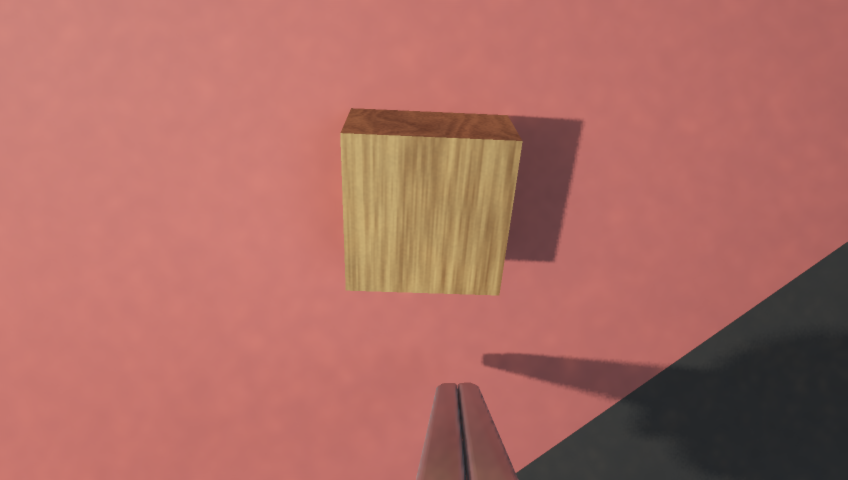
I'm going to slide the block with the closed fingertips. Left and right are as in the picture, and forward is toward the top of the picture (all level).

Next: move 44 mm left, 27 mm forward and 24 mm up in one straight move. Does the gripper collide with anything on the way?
No.

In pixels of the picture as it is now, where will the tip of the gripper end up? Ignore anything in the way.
(269, 382)

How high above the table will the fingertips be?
40 mm
